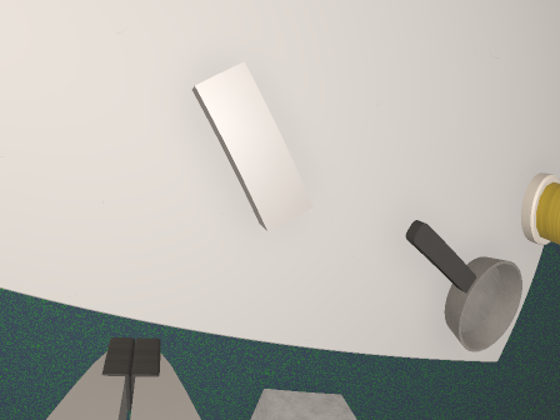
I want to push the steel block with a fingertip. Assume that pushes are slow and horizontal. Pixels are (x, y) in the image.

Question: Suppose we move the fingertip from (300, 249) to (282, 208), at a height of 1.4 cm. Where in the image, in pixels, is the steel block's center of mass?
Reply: (253, 147)

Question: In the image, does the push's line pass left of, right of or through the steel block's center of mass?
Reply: Through it

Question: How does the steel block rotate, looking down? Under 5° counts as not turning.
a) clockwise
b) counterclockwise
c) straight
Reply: c
